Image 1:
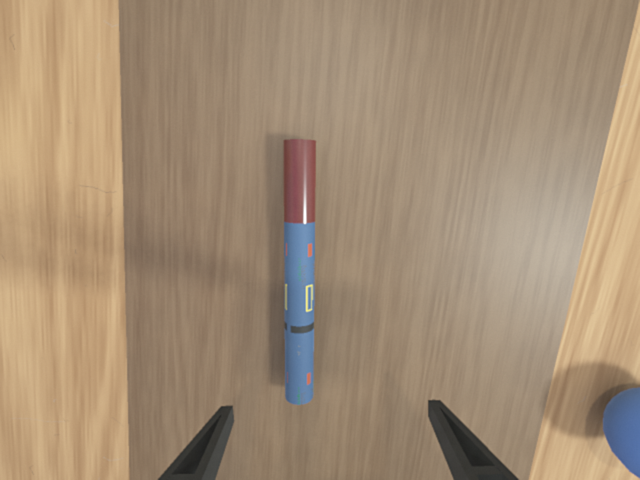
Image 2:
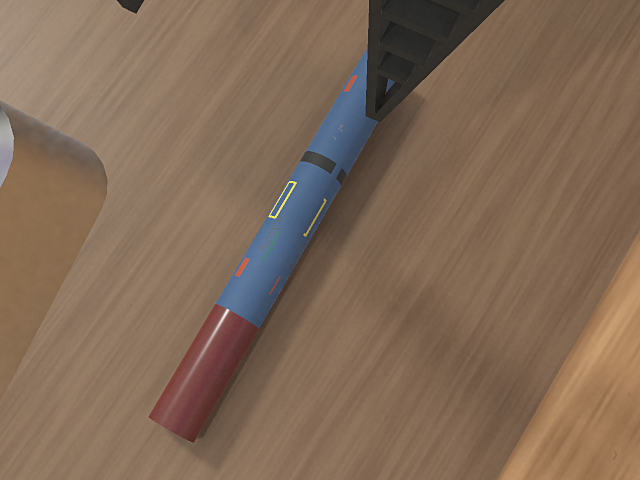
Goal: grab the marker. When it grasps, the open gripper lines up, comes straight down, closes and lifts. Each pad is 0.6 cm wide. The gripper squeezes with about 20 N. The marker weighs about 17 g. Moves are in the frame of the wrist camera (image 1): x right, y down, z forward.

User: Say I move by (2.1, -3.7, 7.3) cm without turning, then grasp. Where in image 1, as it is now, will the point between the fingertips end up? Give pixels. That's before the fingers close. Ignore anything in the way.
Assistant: (365, 274)

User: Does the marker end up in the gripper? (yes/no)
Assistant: no

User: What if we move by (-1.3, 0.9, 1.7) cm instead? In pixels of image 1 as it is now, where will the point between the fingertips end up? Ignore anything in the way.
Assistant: (294, 411)
